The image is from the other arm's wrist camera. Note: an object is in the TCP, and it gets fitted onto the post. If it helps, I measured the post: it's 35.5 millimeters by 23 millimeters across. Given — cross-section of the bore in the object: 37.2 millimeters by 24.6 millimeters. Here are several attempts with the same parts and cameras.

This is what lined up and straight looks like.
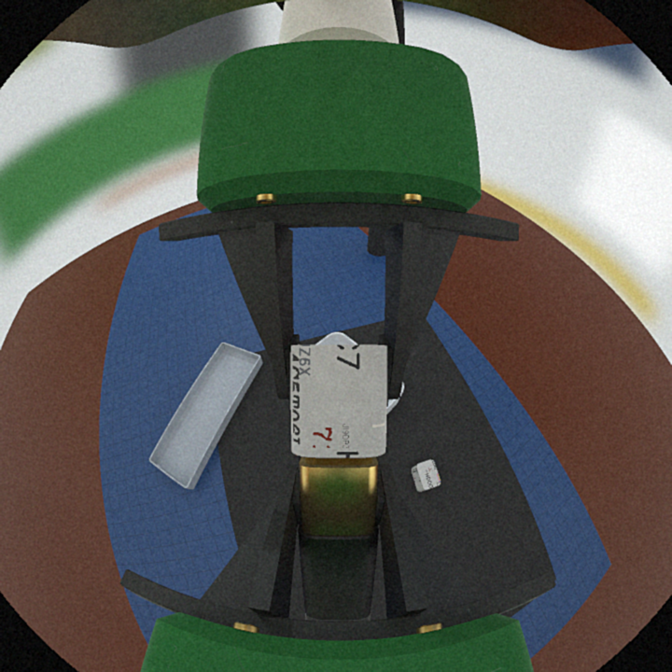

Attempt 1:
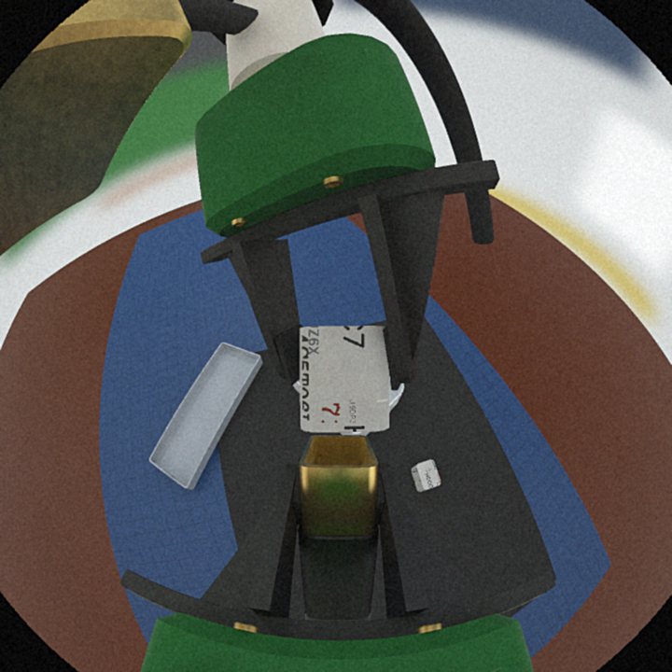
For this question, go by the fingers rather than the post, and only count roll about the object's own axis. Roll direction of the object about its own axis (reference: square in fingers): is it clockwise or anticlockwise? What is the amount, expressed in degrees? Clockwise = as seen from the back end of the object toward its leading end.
30° anticlockwise

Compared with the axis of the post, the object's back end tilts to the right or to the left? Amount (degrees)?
1° left

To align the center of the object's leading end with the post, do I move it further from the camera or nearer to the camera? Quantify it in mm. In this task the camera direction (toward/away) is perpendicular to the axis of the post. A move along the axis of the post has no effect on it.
5.5 mm nearer

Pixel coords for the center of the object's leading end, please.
[343, 419]

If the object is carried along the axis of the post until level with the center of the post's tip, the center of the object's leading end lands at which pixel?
[343, 443]

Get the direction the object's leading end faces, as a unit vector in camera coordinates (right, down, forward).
[0.01, 1.00, -0.10]

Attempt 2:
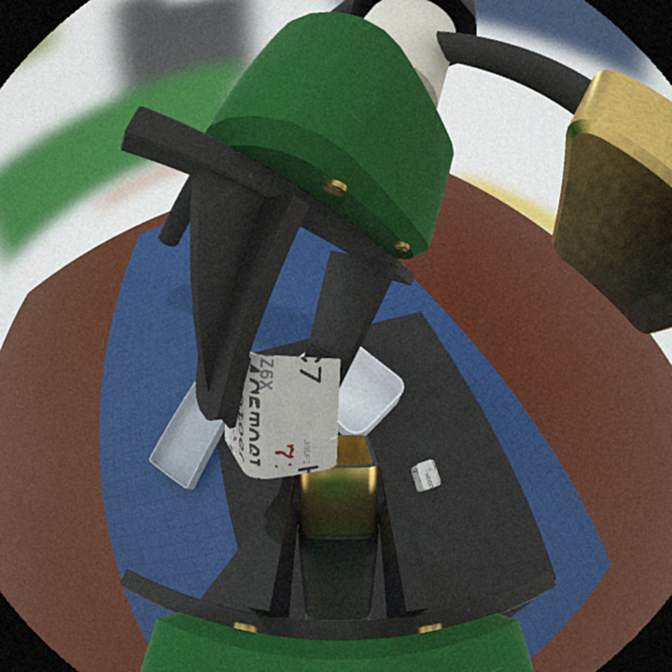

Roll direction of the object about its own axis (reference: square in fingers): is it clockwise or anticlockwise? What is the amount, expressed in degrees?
21° clockwise

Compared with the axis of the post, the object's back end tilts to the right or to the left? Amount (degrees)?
2° right

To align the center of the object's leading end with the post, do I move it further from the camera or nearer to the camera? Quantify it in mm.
5.0 mm further

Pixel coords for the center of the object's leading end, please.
[273, 451]

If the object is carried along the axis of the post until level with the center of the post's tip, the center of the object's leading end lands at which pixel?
[274, 453]

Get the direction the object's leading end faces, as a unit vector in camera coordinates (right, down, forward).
[-0.03, 0.99, -0.09]

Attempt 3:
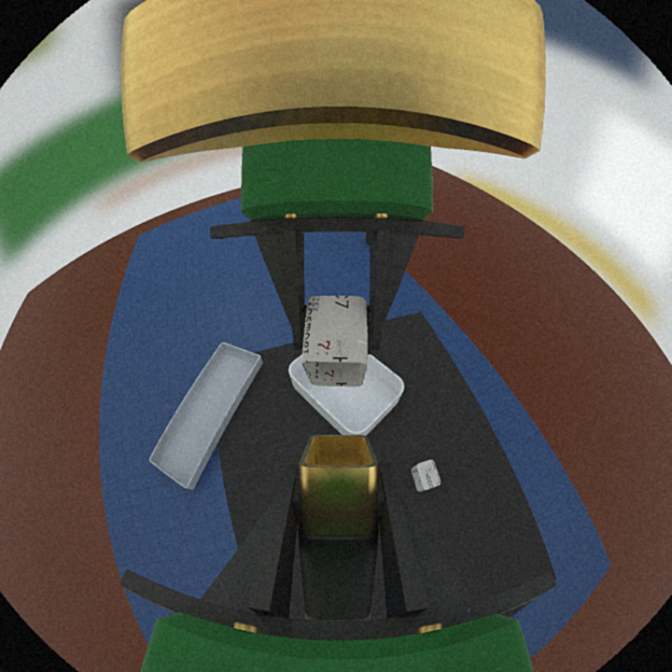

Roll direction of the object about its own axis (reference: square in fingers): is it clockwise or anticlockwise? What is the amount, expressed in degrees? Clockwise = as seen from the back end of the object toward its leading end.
1° clockwise

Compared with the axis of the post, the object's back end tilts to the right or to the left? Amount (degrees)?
2° right

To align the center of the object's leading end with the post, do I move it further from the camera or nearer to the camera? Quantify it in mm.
32.6 mm nearer

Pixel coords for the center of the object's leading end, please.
[335, 376]

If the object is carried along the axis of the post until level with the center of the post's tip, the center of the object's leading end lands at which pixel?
[335, 426]

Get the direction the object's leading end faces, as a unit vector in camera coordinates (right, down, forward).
[-0.03, 0.91, -0.41]

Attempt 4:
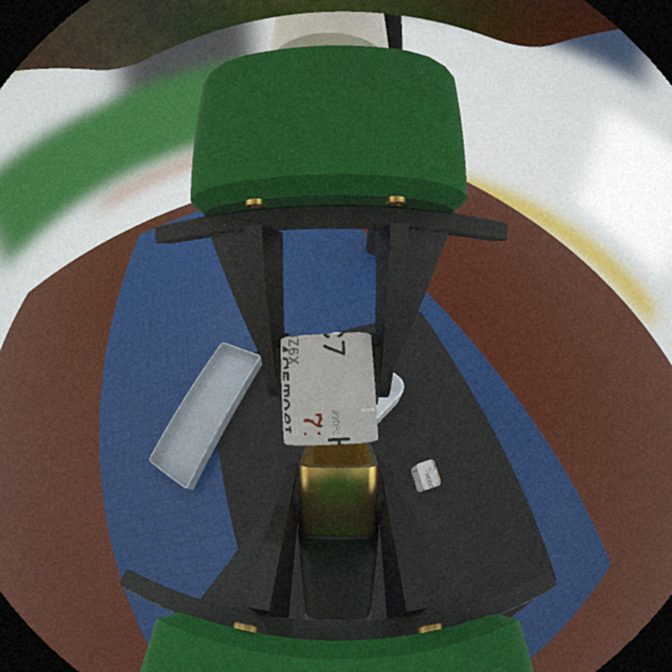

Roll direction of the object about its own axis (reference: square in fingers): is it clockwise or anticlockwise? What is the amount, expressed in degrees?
0°

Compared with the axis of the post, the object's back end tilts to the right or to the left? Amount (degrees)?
3° left

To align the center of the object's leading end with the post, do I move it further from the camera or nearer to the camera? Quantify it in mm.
0.1 mm nearer

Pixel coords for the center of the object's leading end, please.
[332, 435]

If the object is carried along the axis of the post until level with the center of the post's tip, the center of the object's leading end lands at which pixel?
[332, 448]

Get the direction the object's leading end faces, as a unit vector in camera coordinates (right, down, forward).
[0.05, 0.97, -0.23]
